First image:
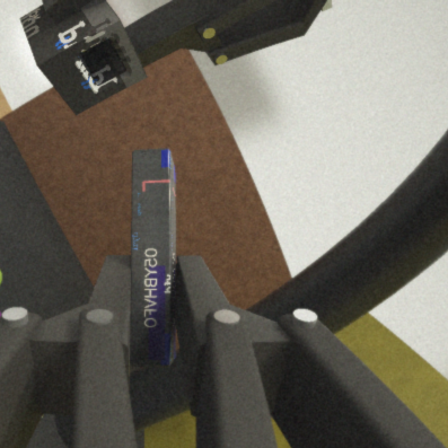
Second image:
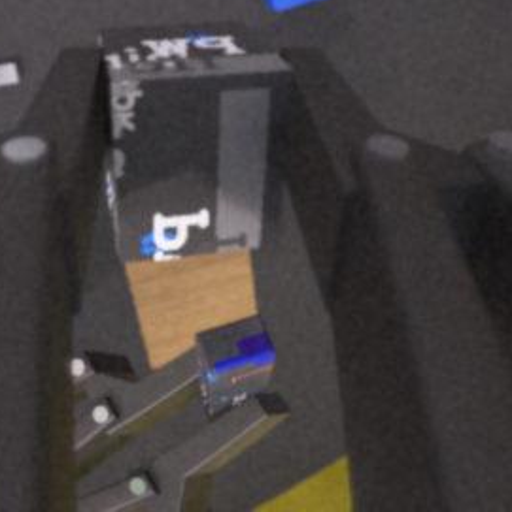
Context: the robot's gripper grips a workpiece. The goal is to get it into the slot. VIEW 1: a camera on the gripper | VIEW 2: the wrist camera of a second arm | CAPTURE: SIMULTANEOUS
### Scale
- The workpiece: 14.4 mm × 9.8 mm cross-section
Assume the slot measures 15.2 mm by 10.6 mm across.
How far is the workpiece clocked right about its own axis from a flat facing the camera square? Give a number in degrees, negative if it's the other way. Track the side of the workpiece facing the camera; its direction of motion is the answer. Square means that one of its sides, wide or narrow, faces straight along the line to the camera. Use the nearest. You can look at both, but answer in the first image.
-8

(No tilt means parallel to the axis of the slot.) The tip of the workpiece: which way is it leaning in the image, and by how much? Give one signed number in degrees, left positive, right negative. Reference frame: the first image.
-25°

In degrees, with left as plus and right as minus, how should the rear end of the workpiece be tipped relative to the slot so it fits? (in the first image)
-25°

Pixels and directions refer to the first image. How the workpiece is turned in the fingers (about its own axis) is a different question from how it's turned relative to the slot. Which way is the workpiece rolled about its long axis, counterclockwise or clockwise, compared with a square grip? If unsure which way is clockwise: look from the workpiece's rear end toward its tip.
Counterclockwise

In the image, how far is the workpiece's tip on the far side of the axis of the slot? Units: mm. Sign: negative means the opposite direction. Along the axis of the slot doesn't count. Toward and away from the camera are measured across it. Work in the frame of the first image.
10.3

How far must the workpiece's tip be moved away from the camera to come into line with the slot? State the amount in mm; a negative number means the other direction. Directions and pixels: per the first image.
-10.3

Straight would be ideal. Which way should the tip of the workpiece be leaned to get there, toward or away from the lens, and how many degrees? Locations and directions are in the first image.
Away from the lens, 10°

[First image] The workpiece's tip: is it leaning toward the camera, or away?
toward

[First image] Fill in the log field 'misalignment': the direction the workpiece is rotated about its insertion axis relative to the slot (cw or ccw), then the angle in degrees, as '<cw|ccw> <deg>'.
cw 5

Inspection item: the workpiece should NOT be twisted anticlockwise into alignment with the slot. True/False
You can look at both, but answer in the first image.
False
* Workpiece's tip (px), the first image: [154, 158]
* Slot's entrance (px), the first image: [104, 65]
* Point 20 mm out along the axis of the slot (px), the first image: [128, 107]
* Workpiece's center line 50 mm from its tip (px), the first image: [154, 347]
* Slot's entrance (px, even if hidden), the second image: [186, 221]
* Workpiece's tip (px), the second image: [234, 343]
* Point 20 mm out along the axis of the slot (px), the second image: [185, 308]
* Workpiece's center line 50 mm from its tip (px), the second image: [231, 401]
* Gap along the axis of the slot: 31.6 mm
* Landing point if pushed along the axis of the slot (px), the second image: [244, 214]
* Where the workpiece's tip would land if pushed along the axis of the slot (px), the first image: [116, 86]
